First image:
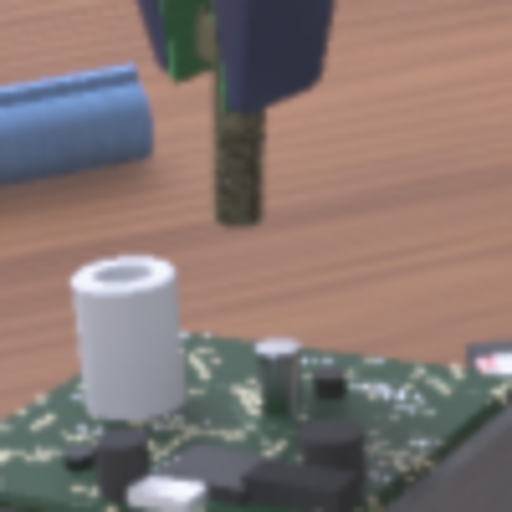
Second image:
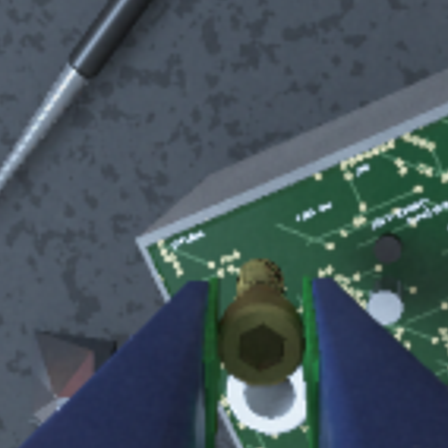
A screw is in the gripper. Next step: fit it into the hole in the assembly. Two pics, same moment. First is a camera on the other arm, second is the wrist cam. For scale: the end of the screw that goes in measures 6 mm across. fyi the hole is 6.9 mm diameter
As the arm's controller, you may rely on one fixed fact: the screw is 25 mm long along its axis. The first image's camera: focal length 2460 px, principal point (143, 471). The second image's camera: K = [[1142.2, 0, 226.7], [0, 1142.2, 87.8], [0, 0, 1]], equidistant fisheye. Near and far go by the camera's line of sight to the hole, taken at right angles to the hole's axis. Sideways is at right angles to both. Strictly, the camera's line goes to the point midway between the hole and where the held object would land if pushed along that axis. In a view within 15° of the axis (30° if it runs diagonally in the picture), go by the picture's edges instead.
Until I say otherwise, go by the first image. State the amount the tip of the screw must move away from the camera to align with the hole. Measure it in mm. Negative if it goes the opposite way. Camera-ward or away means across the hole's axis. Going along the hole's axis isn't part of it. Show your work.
The first image: tip at (238, 218), hole at (123, 273)
The second image: tip at (260, 280), hole at (269, 394)
Let g be the gap along the axis, d the offset away from the first image's camera, and s the offset to the right in the first image
s ≈ 13.4 mm
In the first image it looks 5.0 mm out along the axis: 0.95 g + 0.31 d - 0.01 s = 5.0
In the second image it looks -6.7 mm across the axis (right is positive): -0.98 d + 0.18 s = -6.7
Solving: g = 2.4 mm, d = 9.3 mm
So: -9.3
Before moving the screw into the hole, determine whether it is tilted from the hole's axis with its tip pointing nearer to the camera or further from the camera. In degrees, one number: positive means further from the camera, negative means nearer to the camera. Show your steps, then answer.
Tip at (238, 218)
10 mm back along its center line: (239, 137)
If it were straight, that would be at (231, 133)
The difference has a component of 3.5 px nearer to the camera
At about 2.36 px/mm, that's 3.5 / 2.36 = 1.5 mm
Its back end leans asin(1.5 / 10) = 9° that way, so its tip points further from the camera
So: 9
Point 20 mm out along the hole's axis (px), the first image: (106, 97)
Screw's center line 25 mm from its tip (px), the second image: (261, 347)
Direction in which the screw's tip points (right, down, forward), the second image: [0.02, -0.12, 0.99]
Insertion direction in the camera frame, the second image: [0.19, -0.10, 0.98]
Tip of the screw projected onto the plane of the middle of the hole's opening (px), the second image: (263, 275)
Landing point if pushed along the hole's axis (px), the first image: (239, 238)
